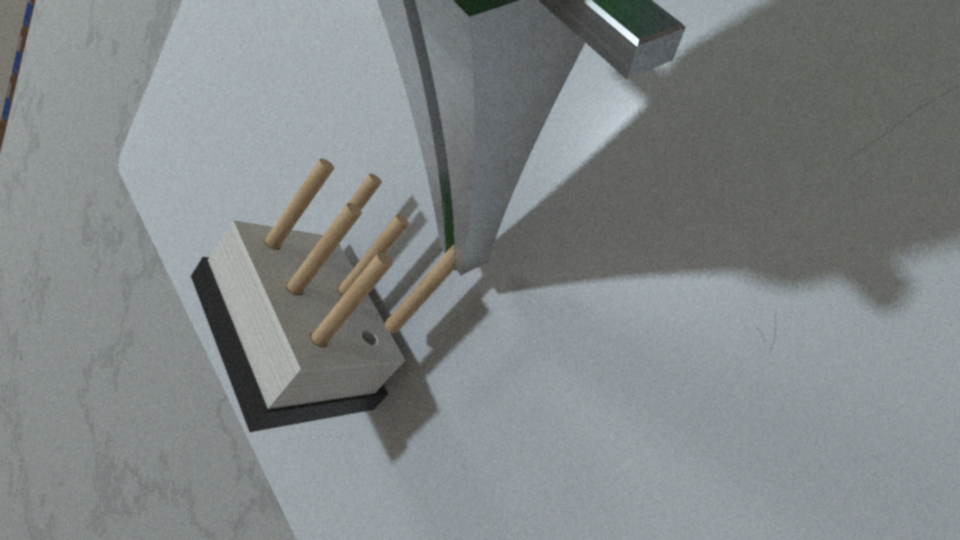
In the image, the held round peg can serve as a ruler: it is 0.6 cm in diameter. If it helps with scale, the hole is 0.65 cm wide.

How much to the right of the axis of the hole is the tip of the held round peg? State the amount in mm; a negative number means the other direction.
+3

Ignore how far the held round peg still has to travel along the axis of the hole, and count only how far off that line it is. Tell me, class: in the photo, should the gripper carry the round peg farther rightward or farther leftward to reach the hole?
It should carry it farther leftward.

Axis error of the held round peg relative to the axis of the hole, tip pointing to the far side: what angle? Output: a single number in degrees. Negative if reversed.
0

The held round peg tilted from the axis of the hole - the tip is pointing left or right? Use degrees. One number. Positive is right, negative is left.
0

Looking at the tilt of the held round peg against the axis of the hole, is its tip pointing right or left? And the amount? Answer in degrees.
0°

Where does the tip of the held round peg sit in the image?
(388, 330)

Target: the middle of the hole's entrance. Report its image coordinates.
(369, 337)

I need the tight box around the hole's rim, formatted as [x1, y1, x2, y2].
[362, 330, 377, 344]

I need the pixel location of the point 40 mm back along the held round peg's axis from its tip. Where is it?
(453, 257)

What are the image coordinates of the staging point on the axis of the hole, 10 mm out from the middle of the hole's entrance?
(384, 320)

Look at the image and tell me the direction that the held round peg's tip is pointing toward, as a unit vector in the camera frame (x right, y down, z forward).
[-0.63, 0.68, 0.38]

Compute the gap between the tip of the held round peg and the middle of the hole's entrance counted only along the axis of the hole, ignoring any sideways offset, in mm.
9 mm

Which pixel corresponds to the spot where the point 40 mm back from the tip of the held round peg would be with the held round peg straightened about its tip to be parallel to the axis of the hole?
(453, 257)

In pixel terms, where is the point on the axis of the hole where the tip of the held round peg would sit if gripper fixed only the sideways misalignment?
(382, 323)

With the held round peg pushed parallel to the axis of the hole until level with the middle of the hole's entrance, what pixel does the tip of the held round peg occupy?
(375, 344)
